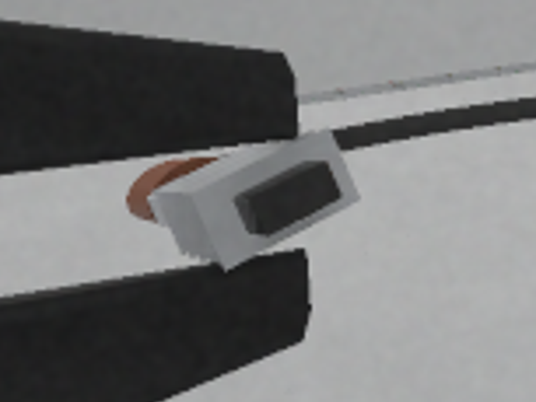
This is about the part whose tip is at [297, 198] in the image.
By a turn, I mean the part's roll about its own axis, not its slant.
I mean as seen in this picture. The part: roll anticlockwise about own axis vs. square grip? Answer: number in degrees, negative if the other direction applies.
19.5
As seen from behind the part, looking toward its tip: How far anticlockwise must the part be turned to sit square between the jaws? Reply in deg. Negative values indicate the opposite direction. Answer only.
19.5
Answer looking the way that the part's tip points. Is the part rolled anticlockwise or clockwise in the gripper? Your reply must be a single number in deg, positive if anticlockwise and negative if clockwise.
-19.5
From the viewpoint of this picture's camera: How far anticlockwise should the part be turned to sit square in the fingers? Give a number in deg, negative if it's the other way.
-19.5
